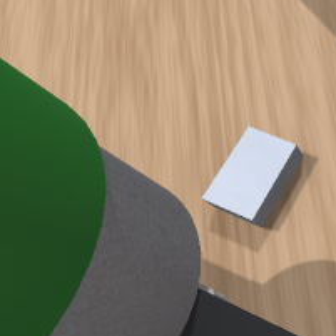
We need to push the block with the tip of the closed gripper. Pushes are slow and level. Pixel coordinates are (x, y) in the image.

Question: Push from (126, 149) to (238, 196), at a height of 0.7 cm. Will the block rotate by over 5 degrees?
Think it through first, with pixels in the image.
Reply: In the image, it goes mostly right.
The center of mass is at (255, 175).
The push's line passes below the center of mass.
Pushing right, below the center of mass, turns it counterclockwise.
Answer: Yes.
